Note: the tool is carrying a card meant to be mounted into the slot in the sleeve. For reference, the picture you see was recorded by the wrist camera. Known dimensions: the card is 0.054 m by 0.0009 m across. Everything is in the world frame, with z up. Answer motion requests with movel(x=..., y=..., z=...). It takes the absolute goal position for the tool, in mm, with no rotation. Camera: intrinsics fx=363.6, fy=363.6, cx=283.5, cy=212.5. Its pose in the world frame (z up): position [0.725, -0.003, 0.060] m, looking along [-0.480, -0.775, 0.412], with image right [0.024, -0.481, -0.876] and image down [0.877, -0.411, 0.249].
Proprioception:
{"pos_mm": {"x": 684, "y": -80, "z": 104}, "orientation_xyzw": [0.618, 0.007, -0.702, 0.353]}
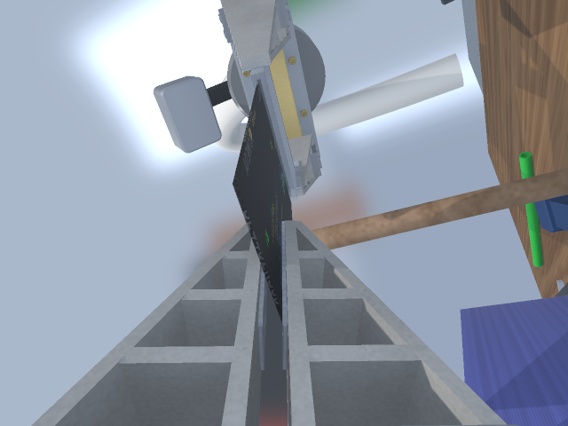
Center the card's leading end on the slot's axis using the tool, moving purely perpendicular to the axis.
movel(x=684, y=-80, z=104)
